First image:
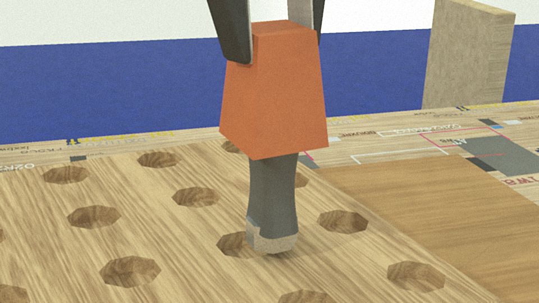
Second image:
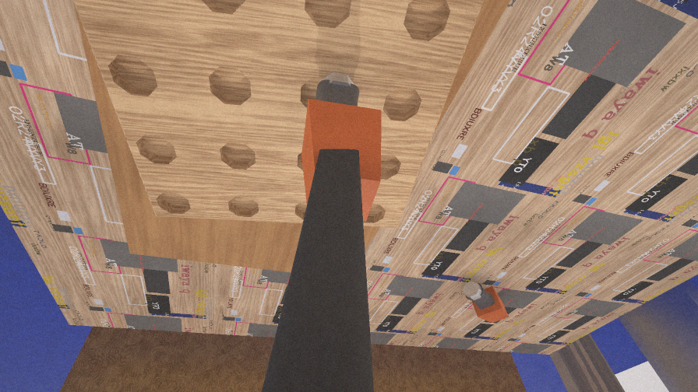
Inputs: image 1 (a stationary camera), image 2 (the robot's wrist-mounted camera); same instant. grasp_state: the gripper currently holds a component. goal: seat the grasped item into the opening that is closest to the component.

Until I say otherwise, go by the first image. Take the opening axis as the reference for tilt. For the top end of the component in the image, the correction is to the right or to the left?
right

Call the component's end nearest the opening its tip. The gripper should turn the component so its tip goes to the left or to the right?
So the tip goes to the left.

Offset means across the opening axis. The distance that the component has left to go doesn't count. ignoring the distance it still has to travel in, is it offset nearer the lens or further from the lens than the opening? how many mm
nearer the lens, 4 mm

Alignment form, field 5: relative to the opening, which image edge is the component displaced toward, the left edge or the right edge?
Right edge

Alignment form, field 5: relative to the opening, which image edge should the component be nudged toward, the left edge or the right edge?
Left edge
